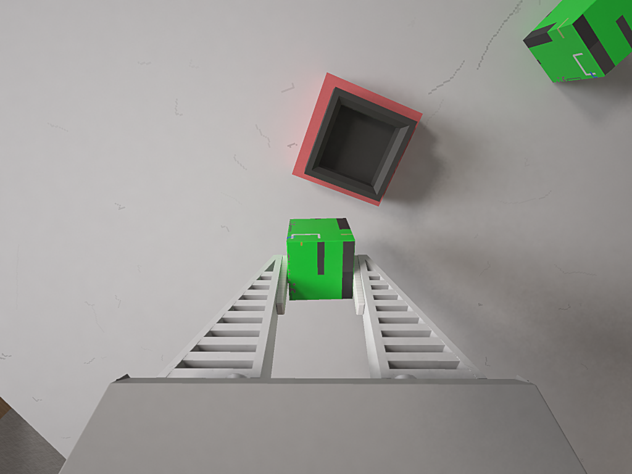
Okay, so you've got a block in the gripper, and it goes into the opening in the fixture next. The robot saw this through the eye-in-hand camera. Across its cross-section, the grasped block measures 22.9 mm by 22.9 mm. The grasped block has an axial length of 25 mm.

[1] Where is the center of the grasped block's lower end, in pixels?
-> (318, 244)
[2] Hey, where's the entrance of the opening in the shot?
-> (359, 148)
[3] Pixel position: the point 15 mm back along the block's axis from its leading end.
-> (319, 259)
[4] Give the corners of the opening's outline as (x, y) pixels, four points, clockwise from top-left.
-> (342, 103), (402, 128), (374, 188), (318, 167)
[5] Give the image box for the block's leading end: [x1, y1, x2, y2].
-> [289, 217, 345, 268]
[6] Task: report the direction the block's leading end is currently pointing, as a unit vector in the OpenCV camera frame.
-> [-0.03, -0.36, 0.93]
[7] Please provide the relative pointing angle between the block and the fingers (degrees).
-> 16.1
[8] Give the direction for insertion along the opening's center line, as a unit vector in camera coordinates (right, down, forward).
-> [-0.01, -0.39, 0.92]
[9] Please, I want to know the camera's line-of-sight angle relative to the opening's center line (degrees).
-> 10.6
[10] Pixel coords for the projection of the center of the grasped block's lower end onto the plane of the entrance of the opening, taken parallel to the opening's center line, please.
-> (318, 243)
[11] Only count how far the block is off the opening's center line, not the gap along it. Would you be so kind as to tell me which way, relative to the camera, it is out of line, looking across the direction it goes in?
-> Away from the camera
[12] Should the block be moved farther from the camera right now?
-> No
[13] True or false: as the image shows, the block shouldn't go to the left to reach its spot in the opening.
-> True
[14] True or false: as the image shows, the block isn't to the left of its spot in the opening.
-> False
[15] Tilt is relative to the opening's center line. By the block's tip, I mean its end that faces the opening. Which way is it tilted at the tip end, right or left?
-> left
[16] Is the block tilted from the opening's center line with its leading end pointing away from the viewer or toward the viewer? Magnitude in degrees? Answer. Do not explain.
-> 1.2° away
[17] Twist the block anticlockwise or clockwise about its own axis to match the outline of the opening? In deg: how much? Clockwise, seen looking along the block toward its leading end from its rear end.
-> 21.1° clockwise
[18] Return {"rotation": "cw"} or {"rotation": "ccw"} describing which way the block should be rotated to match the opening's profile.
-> {"rotation": "cw"}
